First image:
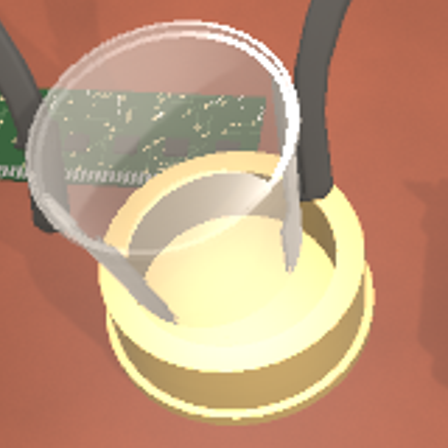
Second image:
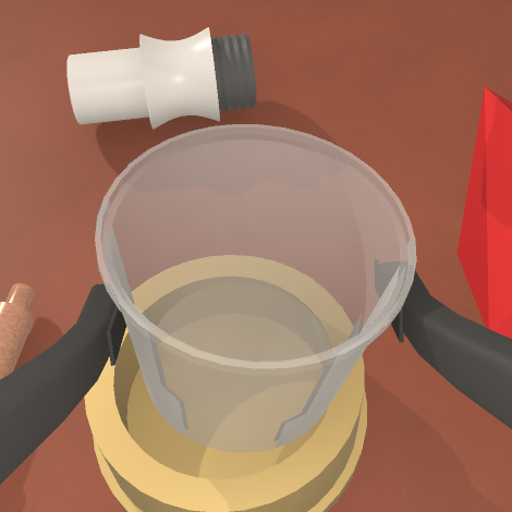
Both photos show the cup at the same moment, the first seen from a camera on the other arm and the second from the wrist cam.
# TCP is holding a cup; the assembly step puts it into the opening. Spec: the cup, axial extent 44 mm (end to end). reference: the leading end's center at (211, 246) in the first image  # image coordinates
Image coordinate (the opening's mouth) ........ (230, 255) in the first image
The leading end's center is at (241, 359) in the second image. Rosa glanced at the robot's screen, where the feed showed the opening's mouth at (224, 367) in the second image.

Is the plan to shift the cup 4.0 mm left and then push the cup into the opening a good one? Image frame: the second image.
No. Tilt the cup's top 7° left and 2° closer to the camera, pivoting on its leading end. Then make that move, and push it straight in.
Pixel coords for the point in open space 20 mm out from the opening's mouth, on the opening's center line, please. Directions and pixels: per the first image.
(221, 204)
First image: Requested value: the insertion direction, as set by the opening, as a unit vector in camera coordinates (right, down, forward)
[0.09, 0.48, 0.87]
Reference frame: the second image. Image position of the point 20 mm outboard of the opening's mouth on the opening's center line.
(217, 321)
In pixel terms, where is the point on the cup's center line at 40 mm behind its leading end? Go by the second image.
(256, 242)
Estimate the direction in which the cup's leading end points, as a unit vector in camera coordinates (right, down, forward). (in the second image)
[-0.10, 0.69, 0.72]
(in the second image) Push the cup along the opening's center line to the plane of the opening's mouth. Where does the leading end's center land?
(242, 368)
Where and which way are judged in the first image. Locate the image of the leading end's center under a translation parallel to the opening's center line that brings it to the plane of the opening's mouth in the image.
(213, 256)
